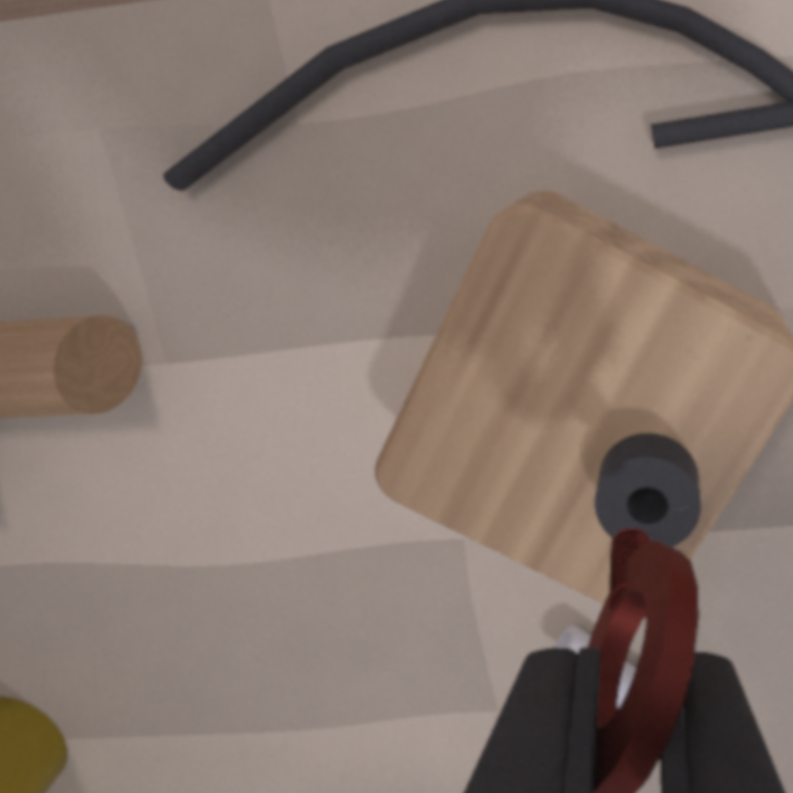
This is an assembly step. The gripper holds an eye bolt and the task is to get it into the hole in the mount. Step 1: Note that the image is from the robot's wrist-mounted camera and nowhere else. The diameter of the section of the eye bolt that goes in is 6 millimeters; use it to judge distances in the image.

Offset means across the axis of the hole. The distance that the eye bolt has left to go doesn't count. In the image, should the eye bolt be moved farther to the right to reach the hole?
Yes
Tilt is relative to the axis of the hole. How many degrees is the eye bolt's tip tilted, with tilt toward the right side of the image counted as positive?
-3°
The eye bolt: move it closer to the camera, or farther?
Farther
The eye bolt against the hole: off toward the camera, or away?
toward the camera
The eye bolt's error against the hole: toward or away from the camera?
Toward
